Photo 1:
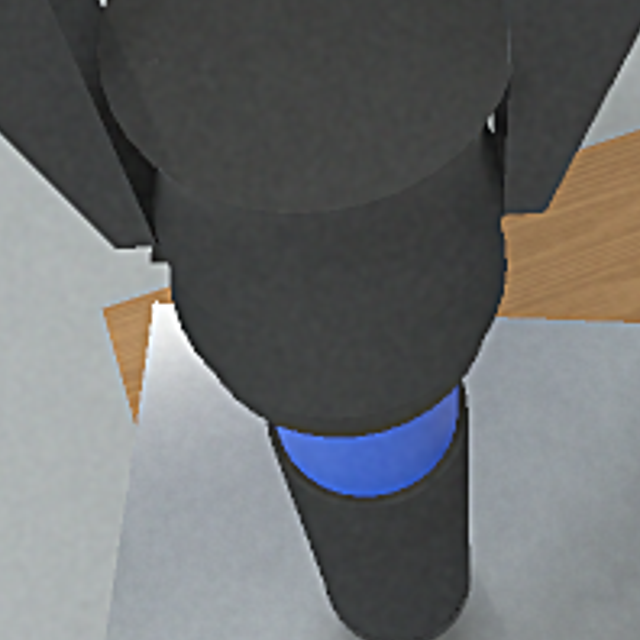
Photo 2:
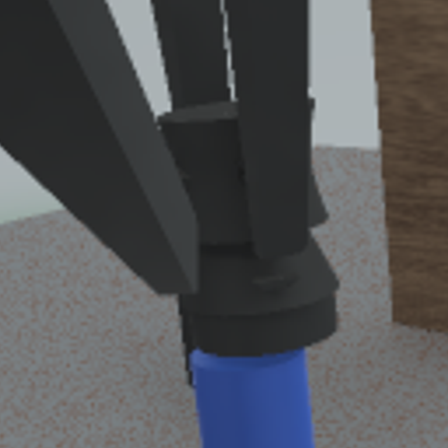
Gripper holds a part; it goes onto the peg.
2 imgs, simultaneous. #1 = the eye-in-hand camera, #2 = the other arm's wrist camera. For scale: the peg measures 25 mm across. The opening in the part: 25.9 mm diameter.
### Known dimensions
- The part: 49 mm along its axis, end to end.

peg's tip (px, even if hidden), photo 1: (340, 273)
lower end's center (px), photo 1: (342, 300)
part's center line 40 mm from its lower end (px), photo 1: (314, 93)
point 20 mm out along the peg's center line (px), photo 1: (324, 186)
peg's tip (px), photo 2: (247, 351)
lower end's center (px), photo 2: (266, 334)
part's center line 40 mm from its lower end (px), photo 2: (241, 151)
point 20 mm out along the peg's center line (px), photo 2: (237, 262)
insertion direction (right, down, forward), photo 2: [0.08, 0.95, 0.31]
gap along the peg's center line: 2.9 mm
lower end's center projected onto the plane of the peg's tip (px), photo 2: (267, 346)
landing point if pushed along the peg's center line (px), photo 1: (344, 311)
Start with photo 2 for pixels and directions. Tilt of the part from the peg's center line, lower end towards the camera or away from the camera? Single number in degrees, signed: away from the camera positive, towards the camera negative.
-1
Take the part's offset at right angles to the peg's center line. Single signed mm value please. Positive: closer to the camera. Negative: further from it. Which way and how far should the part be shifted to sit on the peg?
1.7
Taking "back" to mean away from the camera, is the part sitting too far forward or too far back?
too far back
